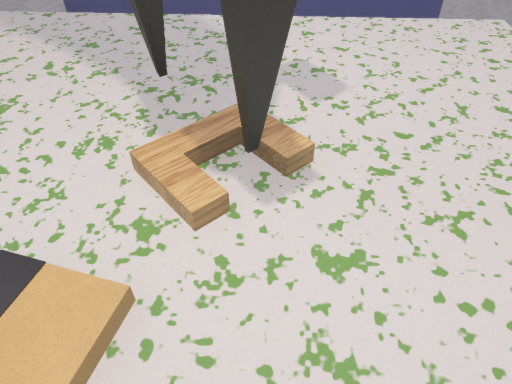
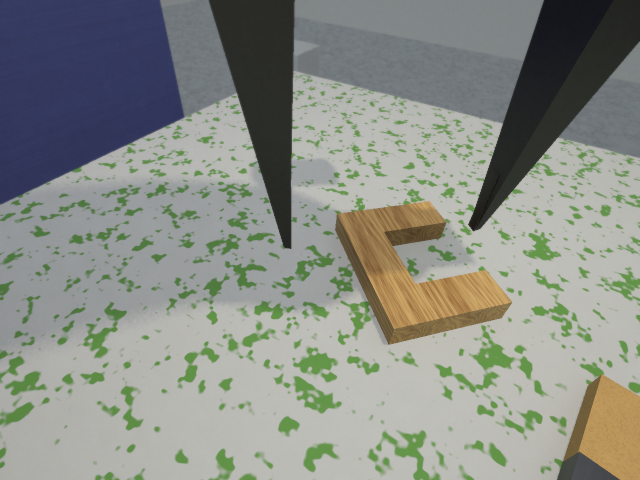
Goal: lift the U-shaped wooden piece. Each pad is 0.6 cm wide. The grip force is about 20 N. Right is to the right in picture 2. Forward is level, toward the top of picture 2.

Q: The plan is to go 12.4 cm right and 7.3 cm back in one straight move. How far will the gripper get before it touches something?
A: All the way
